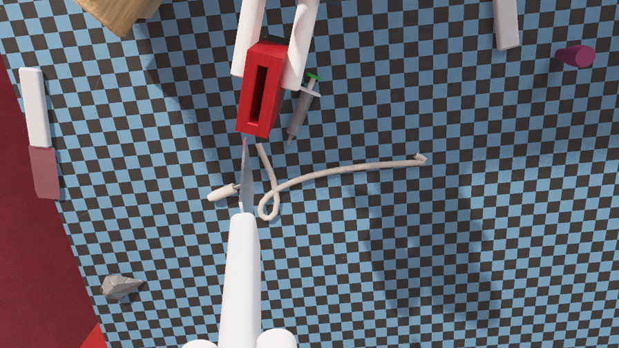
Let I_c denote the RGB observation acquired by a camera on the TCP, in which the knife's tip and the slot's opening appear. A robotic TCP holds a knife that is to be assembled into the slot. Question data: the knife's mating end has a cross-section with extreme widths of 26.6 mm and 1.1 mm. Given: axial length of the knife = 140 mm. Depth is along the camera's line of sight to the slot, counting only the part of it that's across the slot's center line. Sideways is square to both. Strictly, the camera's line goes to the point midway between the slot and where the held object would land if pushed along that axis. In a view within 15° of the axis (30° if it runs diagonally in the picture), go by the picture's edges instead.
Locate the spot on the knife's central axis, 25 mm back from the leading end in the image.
[248, 183]
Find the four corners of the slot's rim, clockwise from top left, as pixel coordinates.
[257, 65], [267, 68], [257, 124], [248, 122]
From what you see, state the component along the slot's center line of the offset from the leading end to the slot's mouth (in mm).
18
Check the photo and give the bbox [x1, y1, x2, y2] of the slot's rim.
[248, 65, 267, 124]
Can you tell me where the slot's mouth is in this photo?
[257, 96]
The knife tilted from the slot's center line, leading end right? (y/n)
No
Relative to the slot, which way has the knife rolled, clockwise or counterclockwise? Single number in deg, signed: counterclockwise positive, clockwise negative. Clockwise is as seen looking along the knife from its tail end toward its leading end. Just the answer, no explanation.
17
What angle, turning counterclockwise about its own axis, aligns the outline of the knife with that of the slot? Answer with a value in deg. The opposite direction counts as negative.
-17
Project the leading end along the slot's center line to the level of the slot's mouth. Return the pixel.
[256, 143]
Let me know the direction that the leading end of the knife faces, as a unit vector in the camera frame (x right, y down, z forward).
[-0.12, -0.51, 0.85]
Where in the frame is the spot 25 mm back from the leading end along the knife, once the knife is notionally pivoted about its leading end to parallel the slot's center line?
[237, 179]
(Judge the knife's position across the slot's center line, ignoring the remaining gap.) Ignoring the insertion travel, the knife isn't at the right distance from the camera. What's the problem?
It's too far from the camera.
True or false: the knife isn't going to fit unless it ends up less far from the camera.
True
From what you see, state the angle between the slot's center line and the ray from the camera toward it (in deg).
19
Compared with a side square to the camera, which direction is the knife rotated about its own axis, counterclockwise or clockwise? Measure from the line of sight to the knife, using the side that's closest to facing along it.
Counterclockwise
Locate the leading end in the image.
[249, 157]
